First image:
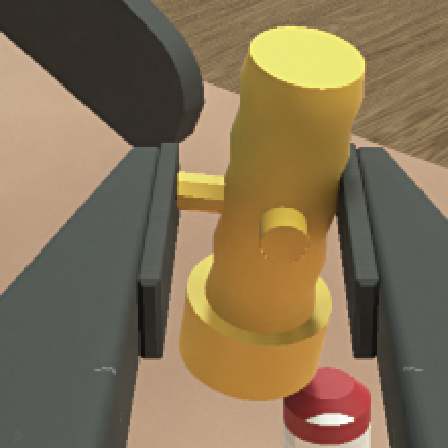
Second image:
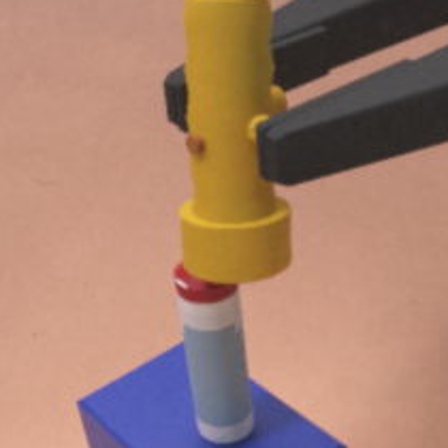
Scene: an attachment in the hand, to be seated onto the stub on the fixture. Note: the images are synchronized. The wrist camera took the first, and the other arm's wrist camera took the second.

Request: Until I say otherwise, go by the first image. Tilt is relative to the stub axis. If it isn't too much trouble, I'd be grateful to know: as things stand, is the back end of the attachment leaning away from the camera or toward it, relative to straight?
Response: Toward
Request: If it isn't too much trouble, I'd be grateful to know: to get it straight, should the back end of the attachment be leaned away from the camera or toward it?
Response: Away
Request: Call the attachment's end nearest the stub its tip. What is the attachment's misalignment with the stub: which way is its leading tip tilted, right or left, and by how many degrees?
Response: Left, 9 degrees
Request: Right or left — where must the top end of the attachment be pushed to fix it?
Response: It must be pushed to the left.
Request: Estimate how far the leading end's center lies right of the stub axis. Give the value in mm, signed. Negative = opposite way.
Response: -9
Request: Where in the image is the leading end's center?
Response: [248, 349]
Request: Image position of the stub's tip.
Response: [327, 382]
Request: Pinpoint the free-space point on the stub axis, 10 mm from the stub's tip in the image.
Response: [329, 310]
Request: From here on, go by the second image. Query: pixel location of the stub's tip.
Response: [204, 260]
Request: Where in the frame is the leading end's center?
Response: [237, 261]
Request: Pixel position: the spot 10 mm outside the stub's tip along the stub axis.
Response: [197, 208]
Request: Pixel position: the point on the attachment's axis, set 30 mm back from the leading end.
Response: [229, 65]
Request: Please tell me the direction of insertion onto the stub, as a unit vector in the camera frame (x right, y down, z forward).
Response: [0.03, 0.90, 0.43]
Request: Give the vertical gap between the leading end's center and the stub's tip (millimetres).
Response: 5 mm
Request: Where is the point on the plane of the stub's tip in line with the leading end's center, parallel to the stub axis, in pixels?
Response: [239, 286]
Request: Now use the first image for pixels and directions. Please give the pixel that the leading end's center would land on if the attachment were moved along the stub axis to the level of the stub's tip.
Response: [248, 383]
